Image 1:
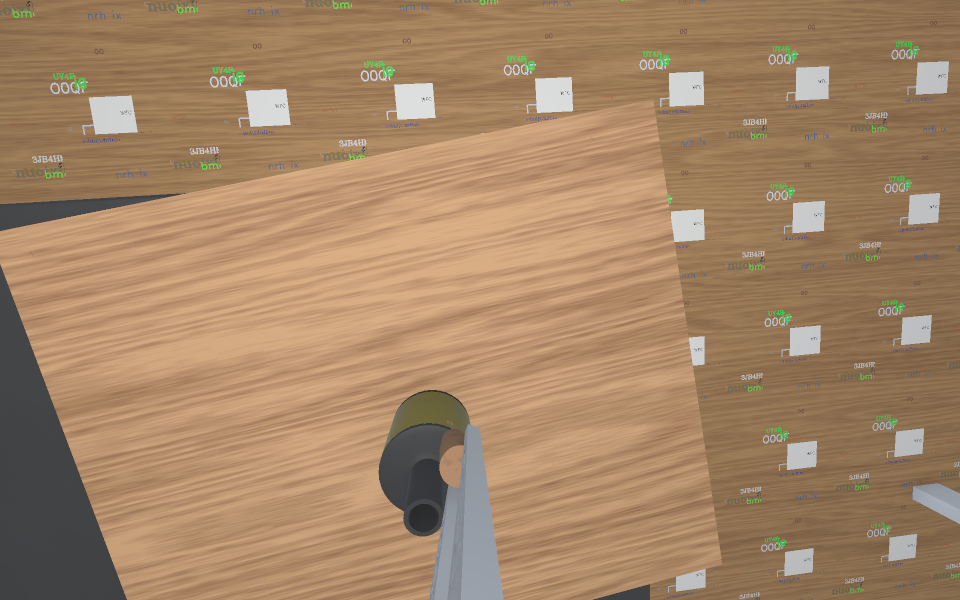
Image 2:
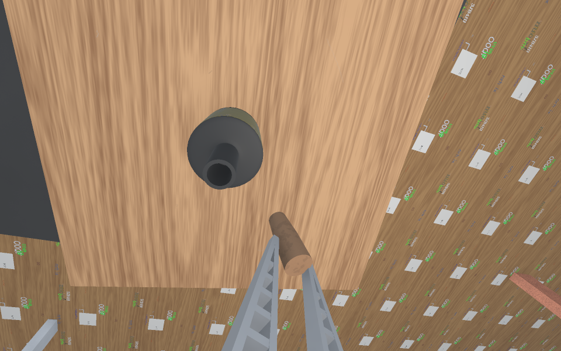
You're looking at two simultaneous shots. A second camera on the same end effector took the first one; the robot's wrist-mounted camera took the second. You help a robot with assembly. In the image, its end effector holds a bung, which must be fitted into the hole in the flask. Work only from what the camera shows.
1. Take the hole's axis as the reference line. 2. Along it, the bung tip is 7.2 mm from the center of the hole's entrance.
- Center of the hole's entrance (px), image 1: (423, 517)
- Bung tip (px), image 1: (453, 441)
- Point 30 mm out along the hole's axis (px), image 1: (419, 566)
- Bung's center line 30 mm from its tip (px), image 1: (458, 460)
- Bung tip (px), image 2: (277, 218)
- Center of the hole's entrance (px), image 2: (219, 174)
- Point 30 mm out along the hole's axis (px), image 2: (211, 198)
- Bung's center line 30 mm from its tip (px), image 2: (293, 254)
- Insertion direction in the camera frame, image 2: [-0.12, -0.38, 0.92]
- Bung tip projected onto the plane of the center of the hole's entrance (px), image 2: (276, 212)
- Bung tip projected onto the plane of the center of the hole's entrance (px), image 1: (453, 434)

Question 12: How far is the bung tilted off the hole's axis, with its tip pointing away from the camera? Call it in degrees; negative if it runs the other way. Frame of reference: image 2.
-6

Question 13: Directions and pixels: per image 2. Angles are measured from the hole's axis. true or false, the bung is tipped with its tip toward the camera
true

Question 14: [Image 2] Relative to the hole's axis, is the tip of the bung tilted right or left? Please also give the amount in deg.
Left, 11°

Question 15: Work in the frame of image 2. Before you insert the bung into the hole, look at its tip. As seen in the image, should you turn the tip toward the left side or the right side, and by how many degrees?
The right side, 11 degrees

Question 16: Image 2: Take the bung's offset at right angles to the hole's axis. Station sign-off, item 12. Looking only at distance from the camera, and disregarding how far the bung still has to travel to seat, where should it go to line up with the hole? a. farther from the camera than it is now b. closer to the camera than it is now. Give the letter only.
b

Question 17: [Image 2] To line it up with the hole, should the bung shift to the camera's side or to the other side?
the camera's side

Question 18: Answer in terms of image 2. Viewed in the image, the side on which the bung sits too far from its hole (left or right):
Right

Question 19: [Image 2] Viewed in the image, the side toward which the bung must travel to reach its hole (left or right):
Left
